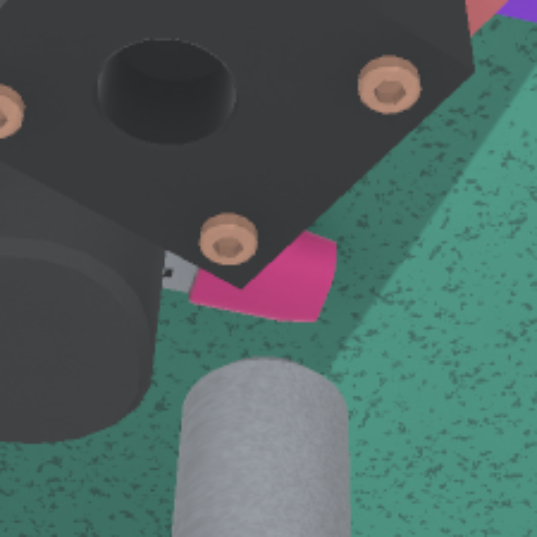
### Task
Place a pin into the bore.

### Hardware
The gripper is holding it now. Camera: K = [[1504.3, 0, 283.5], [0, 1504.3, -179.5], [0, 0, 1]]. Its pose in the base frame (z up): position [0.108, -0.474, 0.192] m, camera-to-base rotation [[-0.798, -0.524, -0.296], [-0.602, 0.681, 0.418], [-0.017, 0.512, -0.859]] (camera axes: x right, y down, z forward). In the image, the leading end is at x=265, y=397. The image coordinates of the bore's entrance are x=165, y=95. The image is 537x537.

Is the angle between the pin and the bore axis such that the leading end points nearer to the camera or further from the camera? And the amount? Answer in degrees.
0°
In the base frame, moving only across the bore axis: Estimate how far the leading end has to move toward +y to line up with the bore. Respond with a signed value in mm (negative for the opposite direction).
6.0
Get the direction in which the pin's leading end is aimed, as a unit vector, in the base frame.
[0.00, 0.00, -1.00]
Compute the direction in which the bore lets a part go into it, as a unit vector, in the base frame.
[0.00, 0.00, -1.00]
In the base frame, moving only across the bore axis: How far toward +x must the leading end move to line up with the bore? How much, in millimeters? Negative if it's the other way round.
8.0
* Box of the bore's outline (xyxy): [96, 41, 234, 147]
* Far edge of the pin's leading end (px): x=261, y=436
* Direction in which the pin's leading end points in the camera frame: [0.02, -0.51, 0.86]
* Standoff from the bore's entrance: 32.4 mm
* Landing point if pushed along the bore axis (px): x=275, y=97
